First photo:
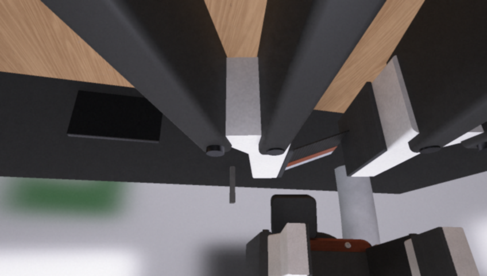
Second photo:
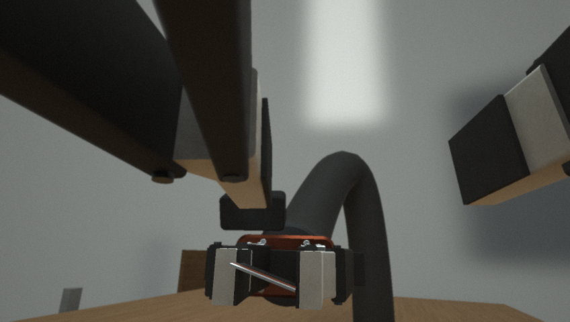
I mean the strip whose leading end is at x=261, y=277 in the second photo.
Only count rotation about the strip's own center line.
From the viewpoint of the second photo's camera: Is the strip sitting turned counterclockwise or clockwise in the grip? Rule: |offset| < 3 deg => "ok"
clockwise
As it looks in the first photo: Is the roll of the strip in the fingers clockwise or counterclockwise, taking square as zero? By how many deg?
counterclockwise, 18.7 deg
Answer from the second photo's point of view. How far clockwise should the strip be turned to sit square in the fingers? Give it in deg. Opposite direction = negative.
-18.7
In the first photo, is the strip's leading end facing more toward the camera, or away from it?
away
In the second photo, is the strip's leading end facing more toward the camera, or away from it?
toward
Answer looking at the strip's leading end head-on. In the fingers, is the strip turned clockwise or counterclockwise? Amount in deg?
clockwise, 18.7 deg
